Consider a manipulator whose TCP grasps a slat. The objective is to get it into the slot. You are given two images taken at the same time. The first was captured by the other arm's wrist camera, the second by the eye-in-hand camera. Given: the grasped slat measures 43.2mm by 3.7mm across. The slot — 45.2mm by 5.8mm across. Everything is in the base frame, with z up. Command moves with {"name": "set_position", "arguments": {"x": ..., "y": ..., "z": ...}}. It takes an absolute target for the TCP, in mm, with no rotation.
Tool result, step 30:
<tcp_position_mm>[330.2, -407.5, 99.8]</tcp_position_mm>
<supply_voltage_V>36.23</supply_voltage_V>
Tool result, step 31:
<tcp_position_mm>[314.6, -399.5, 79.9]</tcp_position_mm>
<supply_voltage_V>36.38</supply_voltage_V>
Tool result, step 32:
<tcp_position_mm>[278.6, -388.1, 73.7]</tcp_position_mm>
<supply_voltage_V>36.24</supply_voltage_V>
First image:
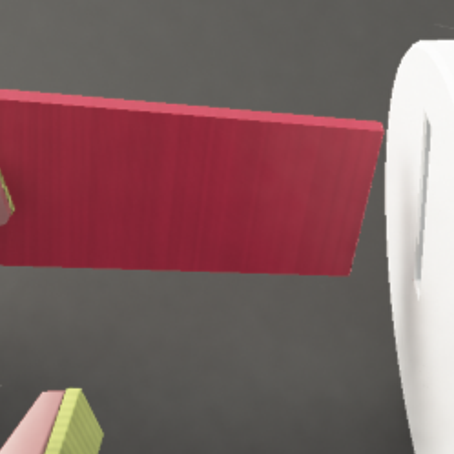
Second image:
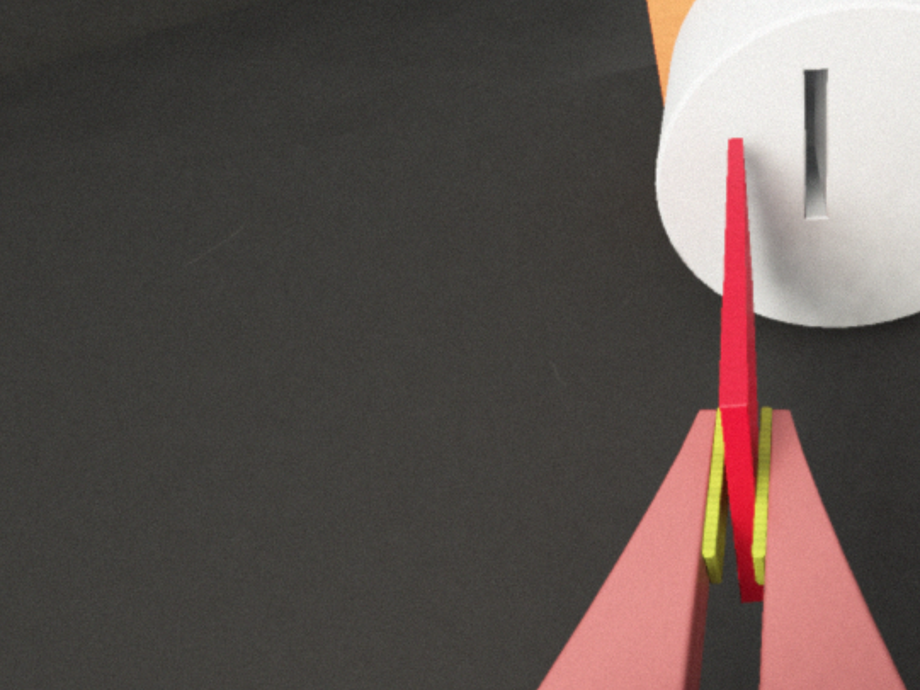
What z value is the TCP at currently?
73.7 mm

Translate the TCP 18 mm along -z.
{"name": "set_position", "arguments": {"x": 278.6, "y": -388.1, "z": 55.7}}

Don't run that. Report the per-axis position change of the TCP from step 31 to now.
[-36.0, 11.4, -6.2]
